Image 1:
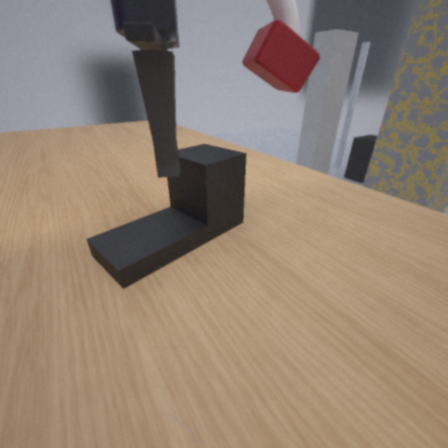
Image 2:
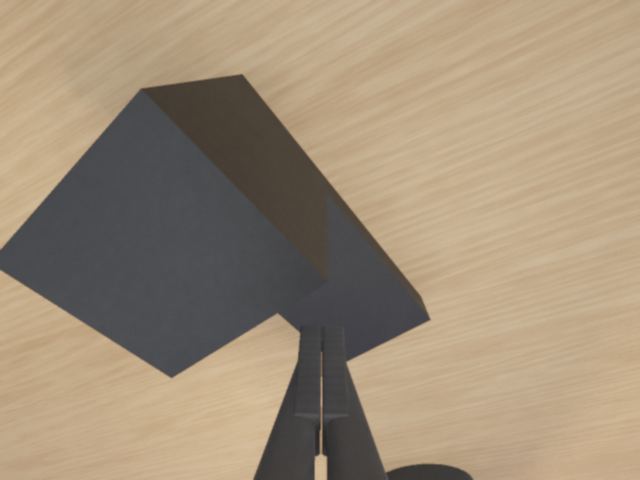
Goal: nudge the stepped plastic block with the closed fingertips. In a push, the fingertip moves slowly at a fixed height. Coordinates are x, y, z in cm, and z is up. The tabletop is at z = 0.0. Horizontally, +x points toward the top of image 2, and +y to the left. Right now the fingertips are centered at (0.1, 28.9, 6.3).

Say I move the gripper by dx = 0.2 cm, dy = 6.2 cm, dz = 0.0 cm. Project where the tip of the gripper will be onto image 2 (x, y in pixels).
(103, 338)

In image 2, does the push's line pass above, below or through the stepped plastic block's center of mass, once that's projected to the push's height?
Below it

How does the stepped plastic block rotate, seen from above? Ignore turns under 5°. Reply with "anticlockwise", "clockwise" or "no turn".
clockwise

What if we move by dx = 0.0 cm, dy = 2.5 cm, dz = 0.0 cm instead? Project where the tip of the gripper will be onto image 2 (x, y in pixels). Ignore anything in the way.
(234, 344)

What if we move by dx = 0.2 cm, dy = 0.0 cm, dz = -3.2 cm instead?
(322, 272)

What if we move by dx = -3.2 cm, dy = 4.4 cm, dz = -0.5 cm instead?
(195, 395)

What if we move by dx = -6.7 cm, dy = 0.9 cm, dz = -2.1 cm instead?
(302, 410)

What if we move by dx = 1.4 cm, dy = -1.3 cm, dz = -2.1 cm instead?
(362, 260)

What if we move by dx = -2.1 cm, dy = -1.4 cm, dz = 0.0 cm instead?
(365, 391)

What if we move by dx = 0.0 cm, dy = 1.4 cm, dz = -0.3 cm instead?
(273, 336)
